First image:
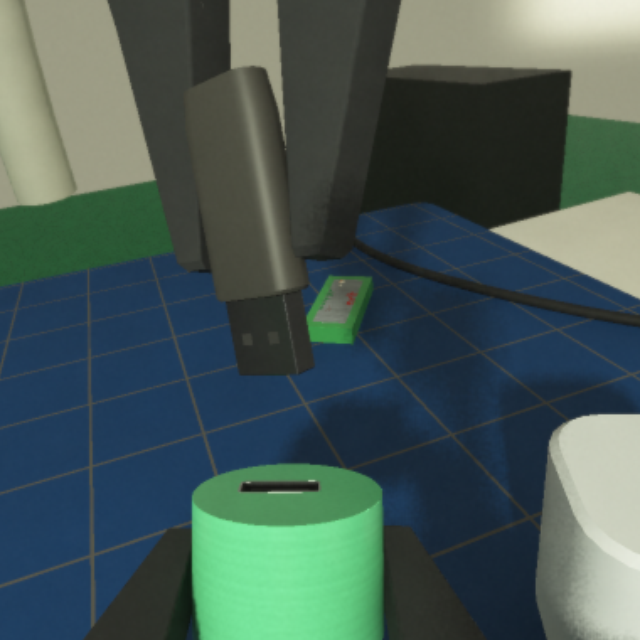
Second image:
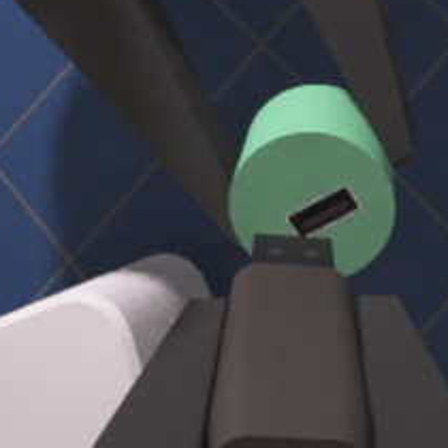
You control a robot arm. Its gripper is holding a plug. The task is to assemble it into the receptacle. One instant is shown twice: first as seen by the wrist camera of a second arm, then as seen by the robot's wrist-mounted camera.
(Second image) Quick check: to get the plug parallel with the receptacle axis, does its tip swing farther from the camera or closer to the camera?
Closer
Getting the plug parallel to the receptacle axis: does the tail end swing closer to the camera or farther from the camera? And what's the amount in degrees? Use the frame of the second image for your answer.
Farther, 10.0°
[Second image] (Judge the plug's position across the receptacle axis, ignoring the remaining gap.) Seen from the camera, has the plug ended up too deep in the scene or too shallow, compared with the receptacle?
Too shallow
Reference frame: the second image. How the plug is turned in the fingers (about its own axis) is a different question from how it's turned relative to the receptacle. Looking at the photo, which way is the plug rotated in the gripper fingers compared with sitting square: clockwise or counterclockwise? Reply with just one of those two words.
clockwise
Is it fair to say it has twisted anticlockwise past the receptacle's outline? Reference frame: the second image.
No
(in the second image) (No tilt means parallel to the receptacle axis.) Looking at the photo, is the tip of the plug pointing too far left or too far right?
It's pointing too far left.
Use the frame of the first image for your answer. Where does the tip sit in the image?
(276, 371)
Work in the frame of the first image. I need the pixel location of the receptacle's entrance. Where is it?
(279, 486)
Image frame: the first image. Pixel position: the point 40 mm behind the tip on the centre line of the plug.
(229, 112)
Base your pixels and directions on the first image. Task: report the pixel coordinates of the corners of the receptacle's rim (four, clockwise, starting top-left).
(243, 482), (317, 481), (318, 491), (239, 491)
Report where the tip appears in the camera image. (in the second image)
(291, 249)
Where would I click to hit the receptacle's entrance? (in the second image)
(323, 212)
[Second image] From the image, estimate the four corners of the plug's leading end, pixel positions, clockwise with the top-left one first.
(254, 232), (331, 237), (329, 266), (251, 261)
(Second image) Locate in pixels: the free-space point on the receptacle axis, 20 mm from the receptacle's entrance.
(316, 286)
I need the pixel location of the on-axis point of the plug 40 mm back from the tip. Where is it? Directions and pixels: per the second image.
(290, 438)
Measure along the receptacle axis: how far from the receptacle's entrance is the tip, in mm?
20 mm
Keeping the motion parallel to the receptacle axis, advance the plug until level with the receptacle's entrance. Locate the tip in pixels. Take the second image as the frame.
(302, 181)
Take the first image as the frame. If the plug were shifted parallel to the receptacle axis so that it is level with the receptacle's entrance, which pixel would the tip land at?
(277, 501)
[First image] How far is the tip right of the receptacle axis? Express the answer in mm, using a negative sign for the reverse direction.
0
